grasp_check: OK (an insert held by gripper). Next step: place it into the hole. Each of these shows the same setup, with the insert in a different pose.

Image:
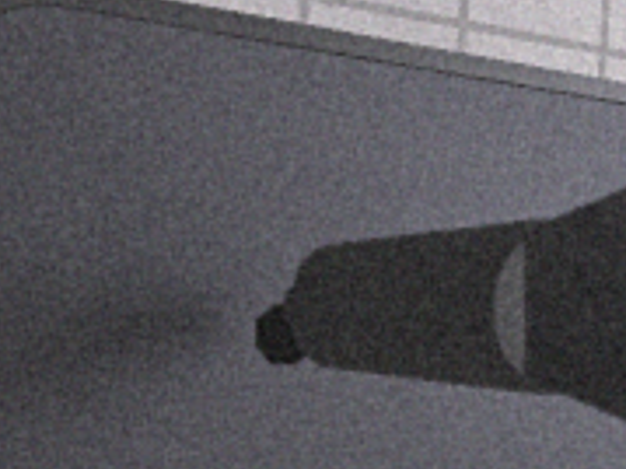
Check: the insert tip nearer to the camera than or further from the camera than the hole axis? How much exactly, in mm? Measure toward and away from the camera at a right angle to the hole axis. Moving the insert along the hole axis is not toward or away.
0.9 mm nearer
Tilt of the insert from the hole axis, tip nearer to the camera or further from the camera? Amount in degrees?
6° further
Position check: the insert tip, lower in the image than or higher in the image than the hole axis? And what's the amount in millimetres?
2.4 mm higher
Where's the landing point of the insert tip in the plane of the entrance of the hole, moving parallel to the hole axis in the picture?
(274, 308)

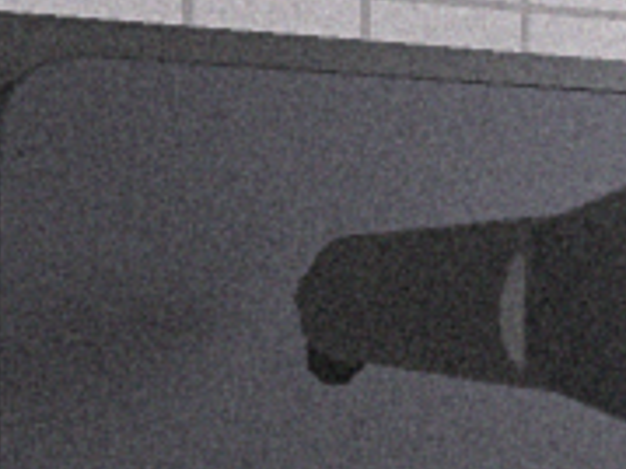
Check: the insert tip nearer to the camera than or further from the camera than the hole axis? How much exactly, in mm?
4.7 mm nearer
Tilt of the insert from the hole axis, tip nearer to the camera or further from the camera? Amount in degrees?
1° further
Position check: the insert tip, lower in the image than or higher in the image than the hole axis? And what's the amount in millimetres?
5.0 mm higher
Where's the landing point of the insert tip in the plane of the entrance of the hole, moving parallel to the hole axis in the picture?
(287, 297)

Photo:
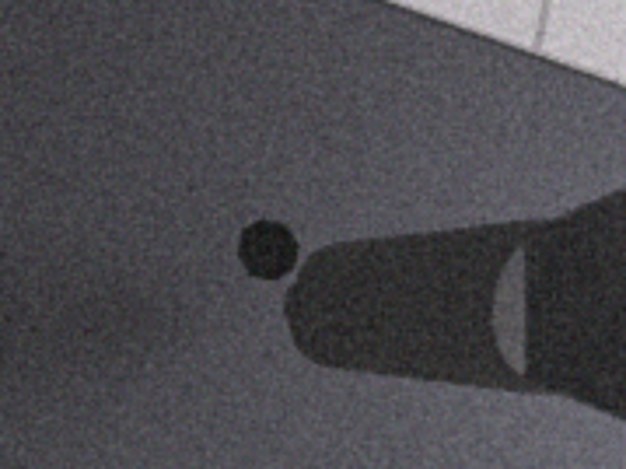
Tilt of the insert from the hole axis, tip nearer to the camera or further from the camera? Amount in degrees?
2° further
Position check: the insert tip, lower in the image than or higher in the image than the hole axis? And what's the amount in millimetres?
5.7 mm lower
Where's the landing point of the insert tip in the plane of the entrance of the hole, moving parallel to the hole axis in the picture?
(271, 315)

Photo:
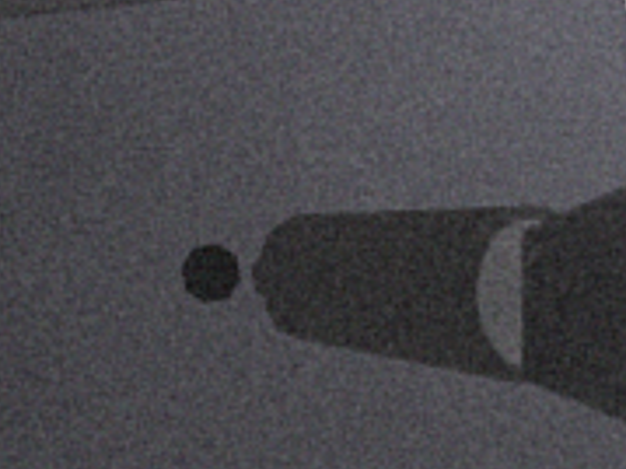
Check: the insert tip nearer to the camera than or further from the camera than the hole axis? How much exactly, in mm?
0.8 mm nearer
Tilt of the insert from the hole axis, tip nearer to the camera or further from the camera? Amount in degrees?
0°
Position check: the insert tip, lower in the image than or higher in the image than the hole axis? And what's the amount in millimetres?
1.4 mm higher
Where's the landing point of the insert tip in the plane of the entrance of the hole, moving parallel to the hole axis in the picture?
(206, 257)

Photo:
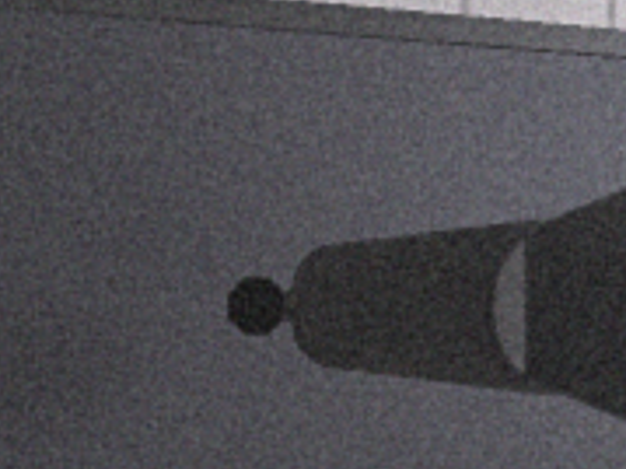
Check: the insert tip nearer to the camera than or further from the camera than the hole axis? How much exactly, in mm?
0.0 mm
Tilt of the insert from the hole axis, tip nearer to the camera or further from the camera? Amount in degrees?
0°
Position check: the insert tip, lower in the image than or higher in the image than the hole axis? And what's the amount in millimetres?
0.0 mm
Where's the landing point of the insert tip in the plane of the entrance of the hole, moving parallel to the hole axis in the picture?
(257, 306)

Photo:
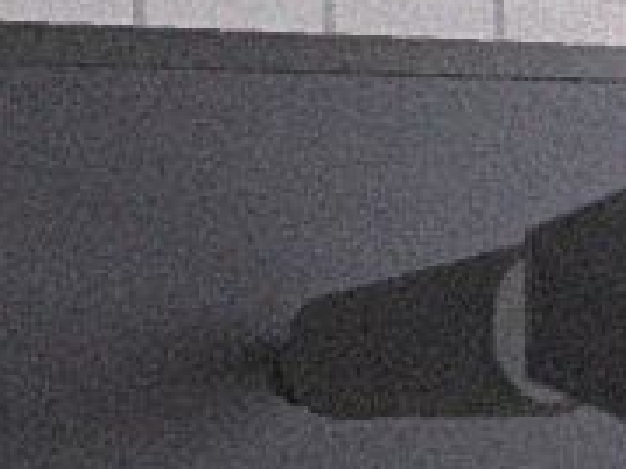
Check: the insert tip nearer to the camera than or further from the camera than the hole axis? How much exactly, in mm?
0.2 mm nearer
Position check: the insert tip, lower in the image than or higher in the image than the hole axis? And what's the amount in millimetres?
1.1 mm higher
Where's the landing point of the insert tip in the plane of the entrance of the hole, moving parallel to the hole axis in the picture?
(302, 360)

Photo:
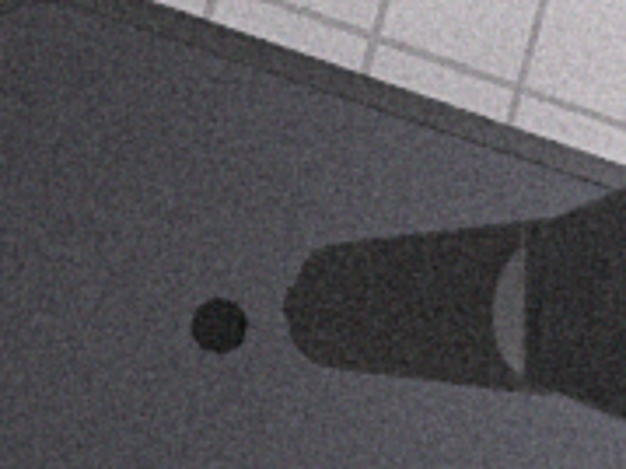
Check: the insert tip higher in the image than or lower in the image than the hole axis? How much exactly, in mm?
3.1 mm higher
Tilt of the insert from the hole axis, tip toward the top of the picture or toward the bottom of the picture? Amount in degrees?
2° down
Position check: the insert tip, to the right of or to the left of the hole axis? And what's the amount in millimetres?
1.3 mm right
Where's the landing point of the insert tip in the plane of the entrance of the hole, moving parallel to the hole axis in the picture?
(232, 294)

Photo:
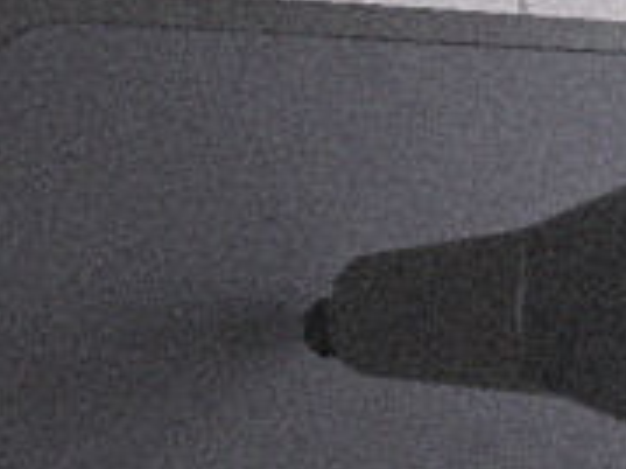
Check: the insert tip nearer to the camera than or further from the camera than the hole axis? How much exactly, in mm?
0.1 mm nearer
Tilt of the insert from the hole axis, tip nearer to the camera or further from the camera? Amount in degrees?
3° further
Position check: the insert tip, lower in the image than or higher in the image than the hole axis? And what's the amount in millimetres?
1.1 mm higher
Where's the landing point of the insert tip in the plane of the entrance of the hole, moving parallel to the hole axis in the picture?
(331, 315)
